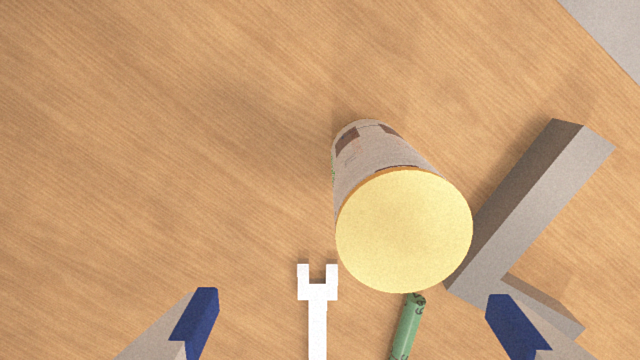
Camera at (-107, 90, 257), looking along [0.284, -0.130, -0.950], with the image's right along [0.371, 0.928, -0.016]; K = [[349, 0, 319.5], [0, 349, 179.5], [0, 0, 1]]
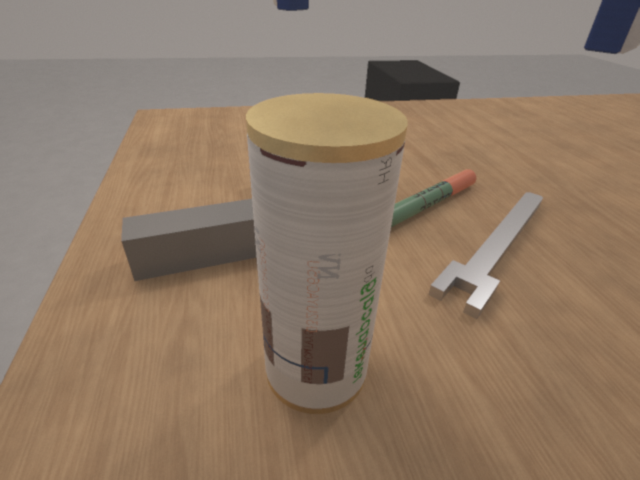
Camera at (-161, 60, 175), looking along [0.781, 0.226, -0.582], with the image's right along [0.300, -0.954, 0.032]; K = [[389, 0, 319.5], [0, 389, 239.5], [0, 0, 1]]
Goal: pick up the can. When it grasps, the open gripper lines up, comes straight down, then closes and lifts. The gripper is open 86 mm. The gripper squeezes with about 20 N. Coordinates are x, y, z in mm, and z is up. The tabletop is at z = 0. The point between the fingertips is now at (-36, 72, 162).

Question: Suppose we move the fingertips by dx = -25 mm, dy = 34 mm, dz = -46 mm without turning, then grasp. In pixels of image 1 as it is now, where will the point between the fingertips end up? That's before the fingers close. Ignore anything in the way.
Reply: (400, 158)

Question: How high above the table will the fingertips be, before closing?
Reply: 116 mm

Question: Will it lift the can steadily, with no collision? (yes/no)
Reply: no

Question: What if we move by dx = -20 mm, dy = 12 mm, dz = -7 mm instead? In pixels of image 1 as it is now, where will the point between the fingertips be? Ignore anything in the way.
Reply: (364, 228)

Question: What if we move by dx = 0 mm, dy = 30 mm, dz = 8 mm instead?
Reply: (450, 290)
